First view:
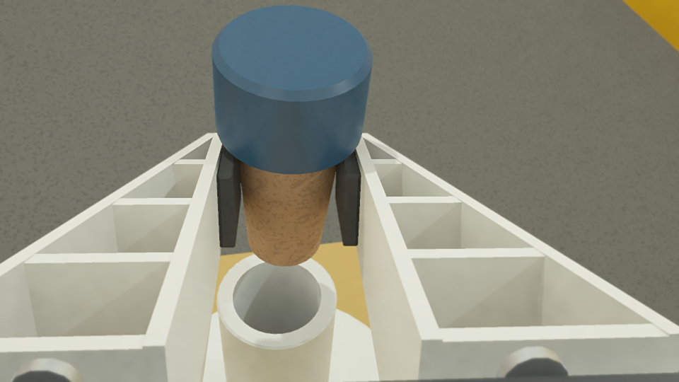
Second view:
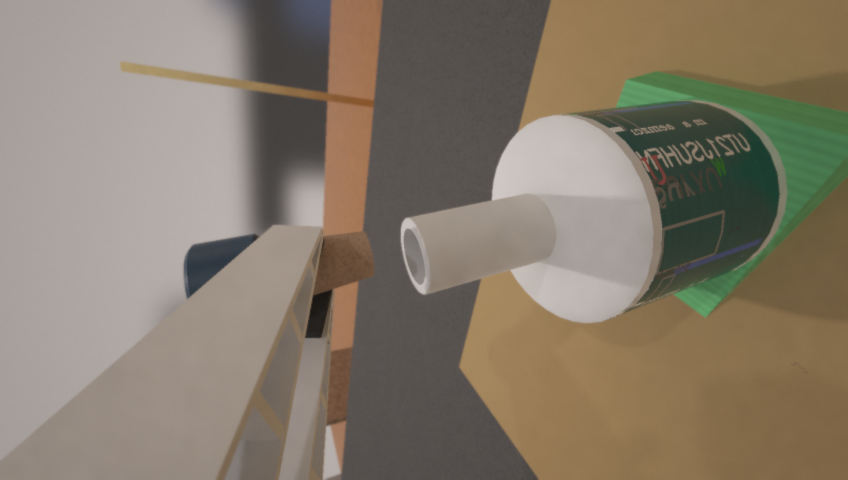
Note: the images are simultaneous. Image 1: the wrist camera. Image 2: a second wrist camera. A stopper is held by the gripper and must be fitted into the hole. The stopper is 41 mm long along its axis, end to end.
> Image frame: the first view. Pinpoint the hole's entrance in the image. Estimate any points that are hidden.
[277, 295]
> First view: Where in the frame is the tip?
[284, 237]
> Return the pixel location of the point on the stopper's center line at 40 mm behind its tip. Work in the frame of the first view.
[293, 48]
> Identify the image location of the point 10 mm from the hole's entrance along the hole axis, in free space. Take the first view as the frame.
[277, 262]
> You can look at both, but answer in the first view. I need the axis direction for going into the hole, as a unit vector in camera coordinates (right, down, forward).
[-0.06, 0.70, 0.71]
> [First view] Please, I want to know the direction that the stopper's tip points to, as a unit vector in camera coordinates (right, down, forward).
[-0.09, 0.70, 0.71]
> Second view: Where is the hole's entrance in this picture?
[413, 256]
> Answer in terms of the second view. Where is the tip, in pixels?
[367, 253]
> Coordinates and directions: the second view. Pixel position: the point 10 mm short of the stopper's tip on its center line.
[331, 261]
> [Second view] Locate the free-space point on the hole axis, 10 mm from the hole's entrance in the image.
[379, 265]
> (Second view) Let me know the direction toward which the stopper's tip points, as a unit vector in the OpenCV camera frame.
[0.93, -0.19, 0.33]
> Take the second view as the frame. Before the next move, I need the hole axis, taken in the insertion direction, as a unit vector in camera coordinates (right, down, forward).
[0.93, -0.21, 0.31]
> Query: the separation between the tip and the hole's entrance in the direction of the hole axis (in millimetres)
12 mm
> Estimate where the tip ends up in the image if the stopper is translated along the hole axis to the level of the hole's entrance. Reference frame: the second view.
[408, 244]
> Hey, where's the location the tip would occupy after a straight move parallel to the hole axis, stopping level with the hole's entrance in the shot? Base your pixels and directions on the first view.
[284, 278]
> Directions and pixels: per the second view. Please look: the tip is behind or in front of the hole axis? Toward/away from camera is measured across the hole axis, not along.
Behind
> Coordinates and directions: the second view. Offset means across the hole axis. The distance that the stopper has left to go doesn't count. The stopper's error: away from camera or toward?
Away from the camera.
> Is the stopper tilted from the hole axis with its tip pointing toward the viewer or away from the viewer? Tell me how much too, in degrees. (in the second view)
Away, 1°
